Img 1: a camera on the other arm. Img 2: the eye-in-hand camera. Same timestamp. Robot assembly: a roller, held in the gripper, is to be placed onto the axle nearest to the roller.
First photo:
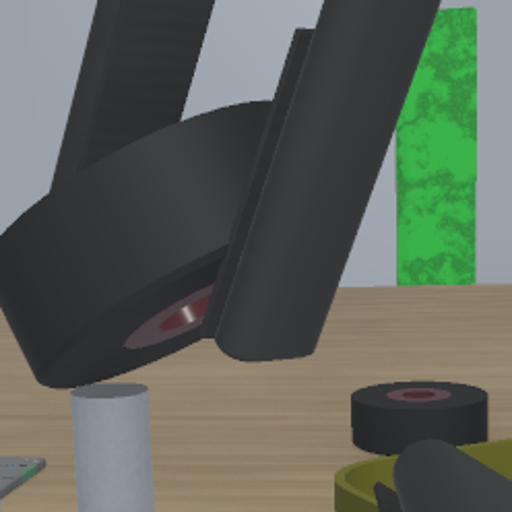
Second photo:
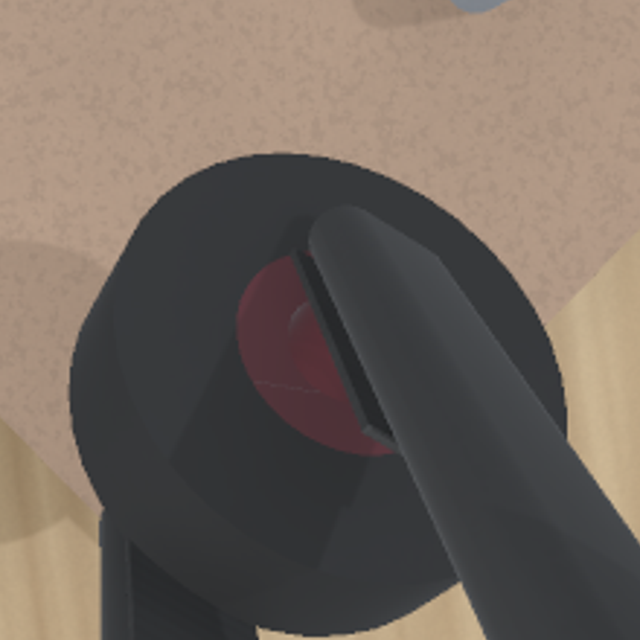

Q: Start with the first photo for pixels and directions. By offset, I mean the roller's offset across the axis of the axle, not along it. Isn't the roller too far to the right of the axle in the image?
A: Yes
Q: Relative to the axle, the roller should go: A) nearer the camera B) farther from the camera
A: B
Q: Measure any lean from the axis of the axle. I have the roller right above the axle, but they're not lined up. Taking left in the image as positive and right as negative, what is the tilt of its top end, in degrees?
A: 24°
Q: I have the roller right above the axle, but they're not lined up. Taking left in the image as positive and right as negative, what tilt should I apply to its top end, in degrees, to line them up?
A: -24°
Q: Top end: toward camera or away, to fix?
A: toward
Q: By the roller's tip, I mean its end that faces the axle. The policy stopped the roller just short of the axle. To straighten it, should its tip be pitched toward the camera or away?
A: Its tip should be pitched away from the camera.
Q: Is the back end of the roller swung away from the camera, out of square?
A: Yes
